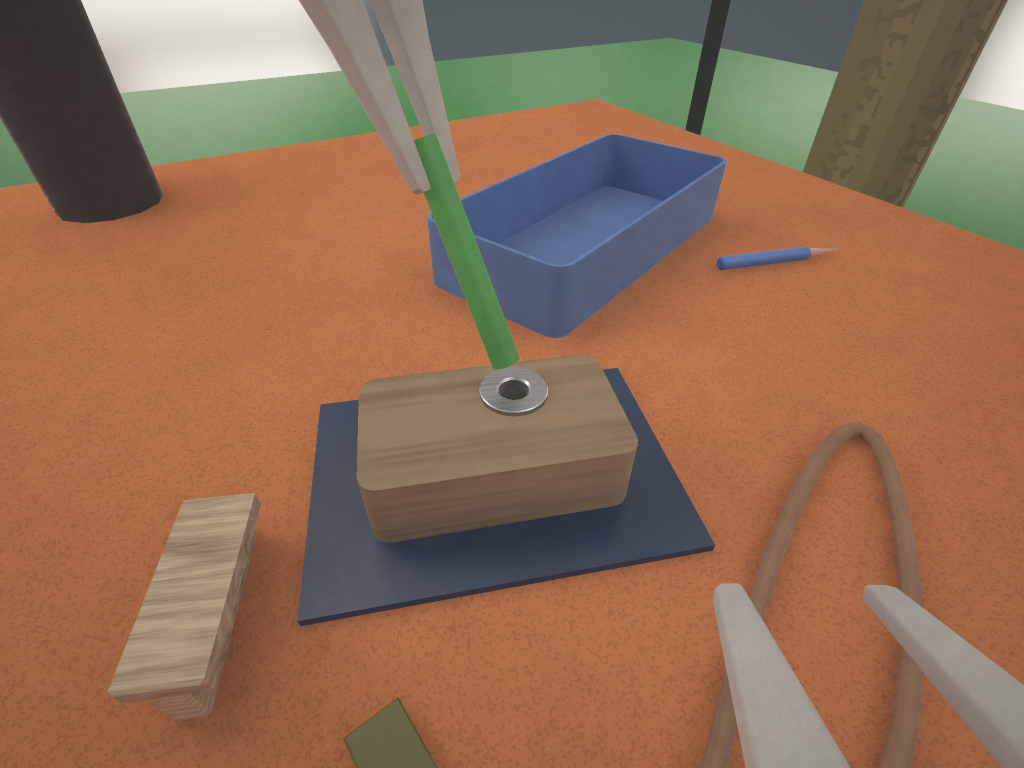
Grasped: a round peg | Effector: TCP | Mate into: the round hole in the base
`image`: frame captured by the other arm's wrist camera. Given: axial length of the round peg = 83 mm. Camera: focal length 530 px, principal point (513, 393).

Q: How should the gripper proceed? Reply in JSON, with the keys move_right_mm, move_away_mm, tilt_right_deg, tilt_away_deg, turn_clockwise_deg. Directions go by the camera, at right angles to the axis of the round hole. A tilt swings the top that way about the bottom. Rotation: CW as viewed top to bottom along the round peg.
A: {"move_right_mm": 3.1, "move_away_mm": 0.8, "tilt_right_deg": 20, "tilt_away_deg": -21, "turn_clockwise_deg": 0}
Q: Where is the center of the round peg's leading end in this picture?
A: (506, 363)
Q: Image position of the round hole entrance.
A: (513, 388)
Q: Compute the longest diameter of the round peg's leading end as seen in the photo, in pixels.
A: 29 px
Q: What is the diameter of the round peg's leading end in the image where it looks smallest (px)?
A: 8 px
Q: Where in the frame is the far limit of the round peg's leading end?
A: (508, 358)
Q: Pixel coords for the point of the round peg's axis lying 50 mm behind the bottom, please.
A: (457, 236)
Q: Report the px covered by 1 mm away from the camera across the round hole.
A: 1.6
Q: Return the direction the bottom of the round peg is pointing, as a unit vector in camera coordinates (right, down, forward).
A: [0.34, 0.88, 0.33]
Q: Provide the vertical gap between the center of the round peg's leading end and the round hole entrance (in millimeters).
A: 13 mm
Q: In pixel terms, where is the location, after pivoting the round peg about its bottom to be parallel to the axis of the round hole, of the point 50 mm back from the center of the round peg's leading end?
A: (506, 241)
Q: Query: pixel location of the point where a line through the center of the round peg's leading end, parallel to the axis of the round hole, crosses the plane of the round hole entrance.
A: (506, 389)
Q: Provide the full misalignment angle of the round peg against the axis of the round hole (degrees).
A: 28.8°
